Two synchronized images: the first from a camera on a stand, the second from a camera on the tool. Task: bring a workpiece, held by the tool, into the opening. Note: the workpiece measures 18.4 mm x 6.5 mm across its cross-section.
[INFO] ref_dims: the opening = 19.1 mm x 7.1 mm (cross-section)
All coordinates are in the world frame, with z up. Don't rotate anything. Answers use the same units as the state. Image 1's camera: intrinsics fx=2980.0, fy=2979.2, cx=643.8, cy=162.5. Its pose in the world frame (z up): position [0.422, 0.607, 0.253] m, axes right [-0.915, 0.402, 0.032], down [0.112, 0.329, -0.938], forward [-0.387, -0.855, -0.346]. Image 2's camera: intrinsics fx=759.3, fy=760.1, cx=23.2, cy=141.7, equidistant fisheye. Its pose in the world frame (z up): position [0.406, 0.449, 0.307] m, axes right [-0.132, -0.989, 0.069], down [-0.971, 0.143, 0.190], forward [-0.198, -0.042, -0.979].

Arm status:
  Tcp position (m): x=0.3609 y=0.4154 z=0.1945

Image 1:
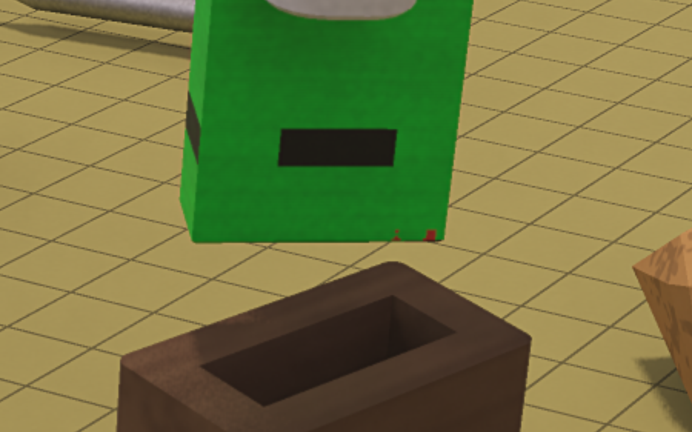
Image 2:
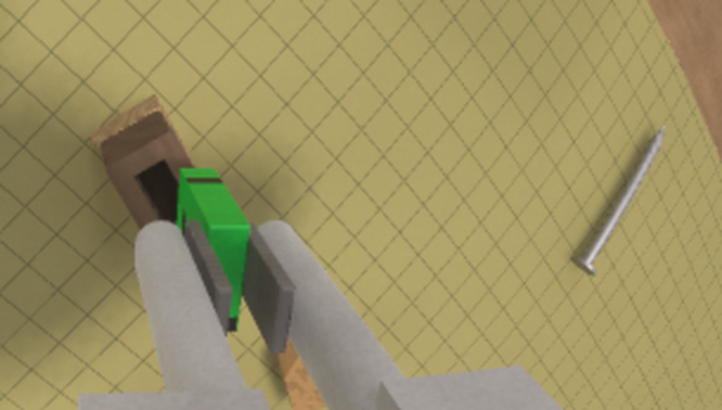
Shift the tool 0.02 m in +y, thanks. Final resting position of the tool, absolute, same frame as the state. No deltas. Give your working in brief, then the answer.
Now at x=0.3609 y=0.4154 z=0.1945
Move by x=0.0000 y=0.0200 z=0.0000
x: 0.3609 + 0.0000 = 0.3609
y: 0.4154 + 0.0200 = 0.4354
z: 0.1945 + 0.0000 = 0.1945
Answer: x=0.3609 y=0.4354 z=0.1945
